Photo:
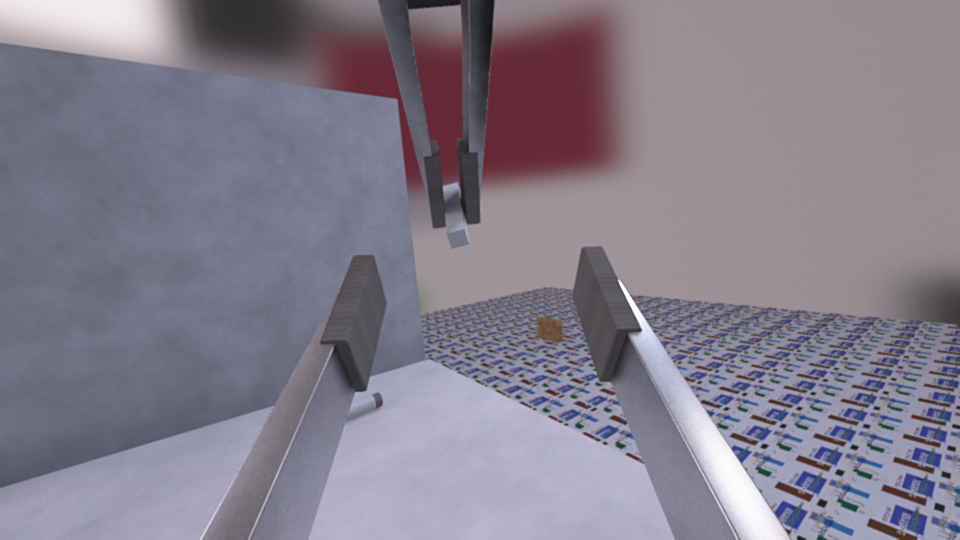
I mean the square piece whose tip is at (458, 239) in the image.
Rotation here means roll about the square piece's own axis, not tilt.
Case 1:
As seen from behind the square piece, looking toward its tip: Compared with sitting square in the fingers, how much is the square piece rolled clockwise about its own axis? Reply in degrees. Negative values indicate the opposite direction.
10

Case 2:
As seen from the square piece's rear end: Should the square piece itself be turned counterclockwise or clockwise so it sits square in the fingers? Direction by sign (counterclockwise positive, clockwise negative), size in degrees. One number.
10

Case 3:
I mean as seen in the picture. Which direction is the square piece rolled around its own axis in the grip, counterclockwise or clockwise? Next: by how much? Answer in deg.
10° counterclockwise
